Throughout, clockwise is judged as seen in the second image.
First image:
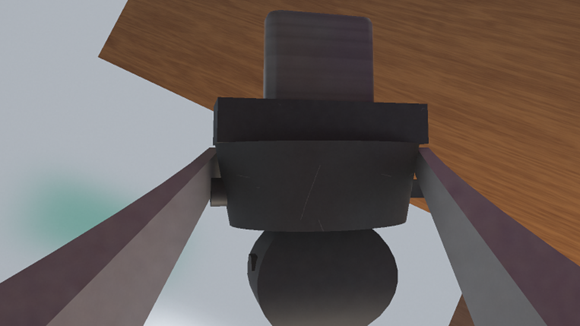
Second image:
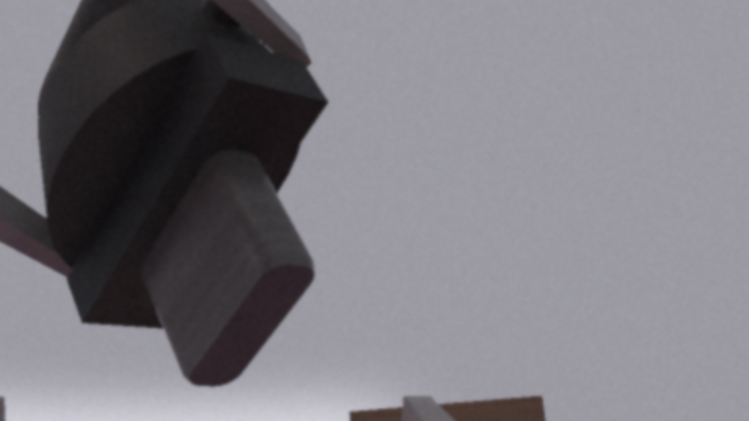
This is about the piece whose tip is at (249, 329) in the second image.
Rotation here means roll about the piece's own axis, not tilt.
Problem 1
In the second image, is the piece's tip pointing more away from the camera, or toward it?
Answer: Toward
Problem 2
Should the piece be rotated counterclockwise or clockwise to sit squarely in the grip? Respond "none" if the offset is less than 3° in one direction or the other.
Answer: Clockwise
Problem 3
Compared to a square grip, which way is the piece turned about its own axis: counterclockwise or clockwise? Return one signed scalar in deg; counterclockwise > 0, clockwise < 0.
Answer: 16.4
